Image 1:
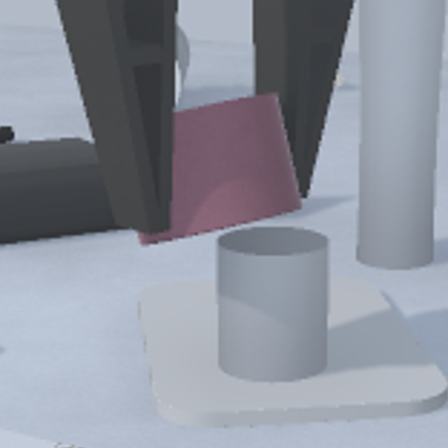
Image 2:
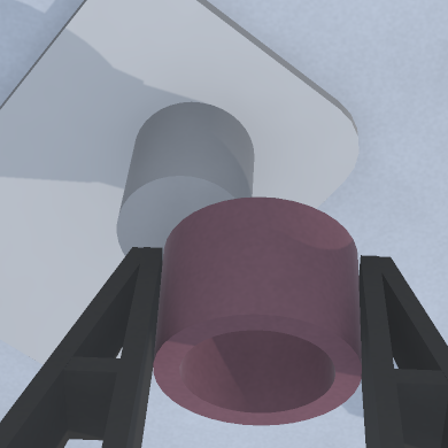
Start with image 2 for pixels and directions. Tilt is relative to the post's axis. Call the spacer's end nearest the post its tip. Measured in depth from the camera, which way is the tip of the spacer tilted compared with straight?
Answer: Toward the camera

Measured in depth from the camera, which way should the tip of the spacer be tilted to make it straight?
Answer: Away from the camera

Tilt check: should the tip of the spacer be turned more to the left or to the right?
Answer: right

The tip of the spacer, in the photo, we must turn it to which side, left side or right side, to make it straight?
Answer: right

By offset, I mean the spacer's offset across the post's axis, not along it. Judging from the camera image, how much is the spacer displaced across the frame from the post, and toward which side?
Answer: 10.8 mm toward the right
